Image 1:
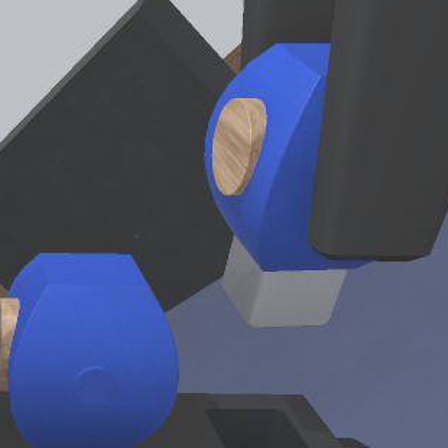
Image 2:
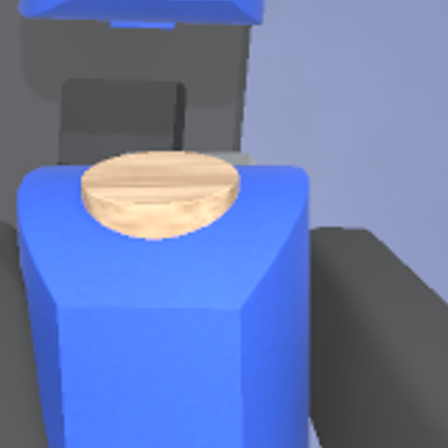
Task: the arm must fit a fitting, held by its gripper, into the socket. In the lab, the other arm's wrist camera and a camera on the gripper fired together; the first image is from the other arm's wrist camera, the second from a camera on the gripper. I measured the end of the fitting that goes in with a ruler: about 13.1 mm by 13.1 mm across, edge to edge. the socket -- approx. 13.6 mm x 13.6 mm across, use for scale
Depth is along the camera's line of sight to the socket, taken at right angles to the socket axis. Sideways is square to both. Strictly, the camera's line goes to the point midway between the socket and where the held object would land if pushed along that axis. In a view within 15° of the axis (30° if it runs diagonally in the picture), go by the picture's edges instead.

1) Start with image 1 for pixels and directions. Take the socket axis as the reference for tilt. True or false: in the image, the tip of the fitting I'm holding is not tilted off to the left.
False
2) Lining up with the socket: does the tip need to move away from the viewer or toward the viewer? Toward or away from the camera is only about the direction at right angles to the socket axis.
toward
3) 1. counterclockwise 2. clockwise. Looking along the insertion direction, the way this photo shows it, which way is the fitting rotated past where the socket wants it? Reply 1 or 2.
1
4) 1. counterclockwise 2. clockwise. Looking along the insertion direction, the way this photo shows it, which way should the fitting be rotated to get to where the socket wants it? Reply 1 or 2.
2
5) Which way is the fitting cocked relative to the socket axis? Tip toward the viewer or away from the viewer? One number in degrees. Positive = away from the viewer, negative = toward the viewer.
9
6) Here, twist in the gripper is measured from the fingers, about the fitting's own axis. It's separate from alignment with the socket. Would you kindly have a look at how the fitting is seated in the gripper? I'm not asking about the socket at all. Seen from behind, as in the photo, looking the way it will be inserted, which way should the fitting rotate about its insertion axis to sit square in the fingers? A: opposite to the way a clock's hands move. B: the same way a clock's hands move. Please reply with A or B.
B
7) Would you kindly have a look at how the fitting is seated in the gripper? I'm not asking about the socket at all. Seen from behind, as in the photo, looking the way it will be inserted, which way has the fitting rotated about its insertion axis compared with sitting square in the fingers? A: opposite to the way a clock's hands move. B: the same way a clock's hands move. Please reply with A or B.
A
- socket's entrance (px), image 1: [255, 429]
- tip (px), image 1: [272, 304]
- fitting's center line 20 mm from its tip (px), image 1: [309, 184]
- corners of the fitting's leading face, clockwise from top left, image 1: [221, 285], [293, 282], [327, 324], [249, 327]
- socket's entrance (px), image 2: [121, 139]
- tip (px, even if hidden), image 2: [188, 213]
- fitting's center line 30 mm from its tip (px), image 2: [159, 349]
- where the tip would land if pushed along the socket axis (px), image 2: [170, 146]
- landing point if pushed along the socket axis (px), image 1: [249, 412]
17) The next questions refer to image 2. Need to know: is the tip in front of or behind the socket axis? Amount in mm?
behind, 2.1 mm
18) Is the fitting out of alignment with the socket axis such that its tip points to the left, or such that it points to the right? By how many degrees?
right, 10°
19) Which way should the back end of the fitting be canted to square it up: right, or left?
It should be canted right.
